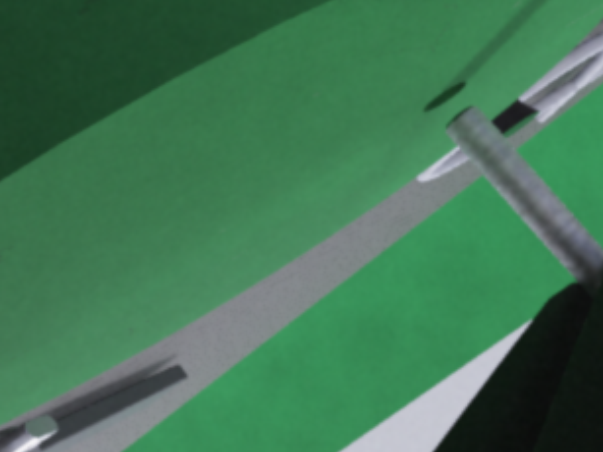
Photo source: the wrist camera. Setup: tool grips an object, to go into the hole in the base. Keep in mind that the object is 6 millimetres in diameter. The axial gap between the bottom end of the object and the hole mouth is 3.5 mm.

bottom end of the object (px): (458, 116)
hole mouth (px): (445, 96)
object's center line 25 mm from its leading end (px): (571, 243)
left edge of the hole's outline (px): (423, 111)
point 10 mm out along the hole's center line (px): (485, 151)
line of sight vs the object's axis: 81°
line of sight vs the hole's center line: 79°
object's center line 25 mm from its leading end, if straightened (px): (559, 252)

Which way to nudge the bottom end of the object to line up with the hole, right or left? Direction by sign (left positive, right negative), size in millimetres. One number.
-0.1

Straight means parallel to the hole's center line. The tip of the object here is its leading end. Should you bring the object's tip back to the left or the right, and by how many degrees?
The right, 5°

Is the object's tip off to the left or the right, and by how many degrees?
The left, 5°
